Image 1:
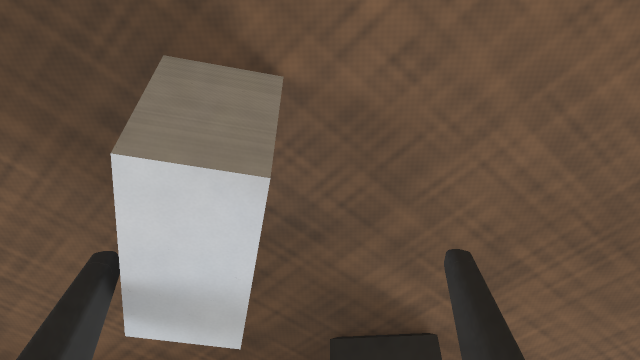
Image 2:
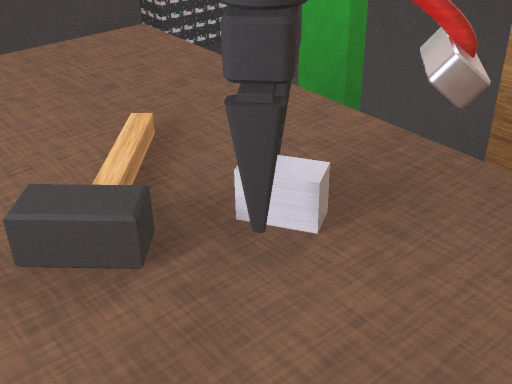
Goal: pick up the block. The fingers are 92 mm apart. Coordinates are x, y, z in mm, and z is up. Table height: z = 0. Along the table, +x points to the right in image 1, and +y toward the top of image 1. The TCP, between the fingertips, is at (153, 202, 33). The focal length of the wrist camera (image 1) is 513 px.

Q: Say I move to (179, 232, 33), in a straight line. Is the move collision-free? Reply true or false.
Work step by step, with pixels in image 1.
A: Path of the gripper's tip: (281, 258) to (380, 175)
Height above the table: 33 mm to 33 mm
After 7 mm, a finger hits the block at (121, 291).
Answer: false

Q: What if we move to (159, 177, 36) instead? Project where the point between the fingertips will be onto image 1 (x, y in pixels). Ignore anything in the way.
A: (301, 321)

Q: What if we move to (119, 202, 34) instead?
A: (157, 261)

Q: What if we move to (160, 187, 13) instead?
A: (308, 242)
